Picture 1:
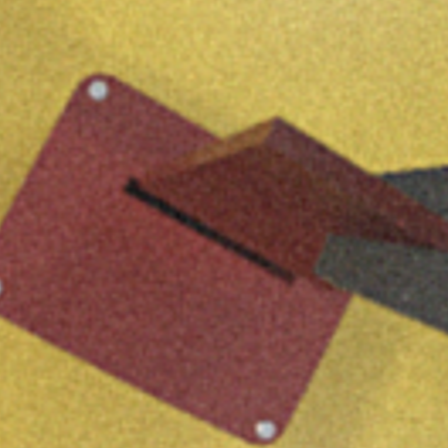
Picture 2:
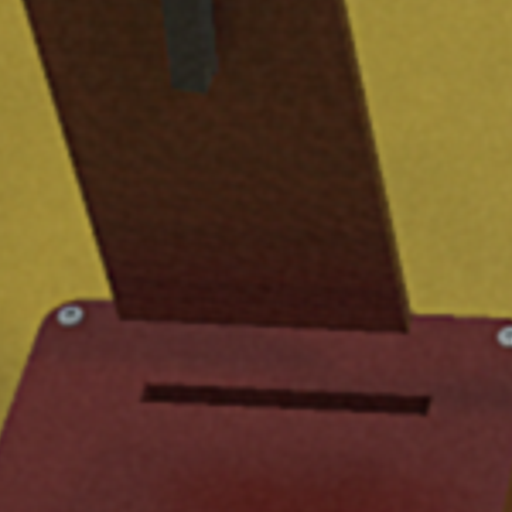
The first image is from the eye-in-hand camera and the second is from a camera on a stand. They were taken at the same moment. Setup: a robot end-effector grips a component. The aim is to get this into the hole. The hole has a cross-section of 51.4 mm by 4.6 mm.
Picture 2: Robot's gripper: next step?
It's lined up and straight, so push it straight in.
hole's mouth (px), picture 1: [213, 232]
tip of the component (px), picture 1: [236, 231]
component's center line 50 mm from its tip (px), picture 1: [320, 230]
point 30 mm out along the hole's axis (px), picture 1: [249, 232]
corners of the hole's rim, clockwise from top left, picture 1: [130, 174], [300, 270], [292, 286], [121, 191]
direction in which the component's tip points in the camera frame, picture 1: [-0.18, 0.03, 0.98]
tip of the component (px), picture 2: [266, 320]
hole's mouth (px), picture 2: [285, 398]
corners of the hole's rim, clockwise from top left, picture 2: [146, 382], [431, 395], [426, 414], [139, 401]
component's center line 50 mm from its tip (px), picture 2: [210, 103]
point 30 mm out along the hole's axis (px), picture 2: [254, 279]
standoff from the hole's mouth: 19.8 mm
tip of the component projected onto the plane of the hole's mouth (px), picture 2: [286, 397]
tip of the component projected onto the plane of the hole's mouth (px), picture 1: [214, 231]
